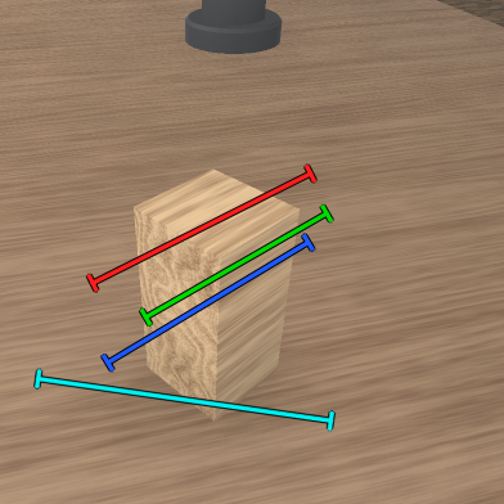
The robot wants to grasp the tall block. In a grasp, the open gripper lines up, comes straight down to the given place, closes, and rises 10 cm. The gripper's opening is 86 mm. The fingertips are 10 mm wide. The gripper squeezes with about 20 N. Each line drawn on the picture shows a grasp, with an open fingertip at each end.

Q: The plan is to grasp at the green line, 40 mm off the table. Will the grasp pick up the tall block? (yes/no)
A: yes
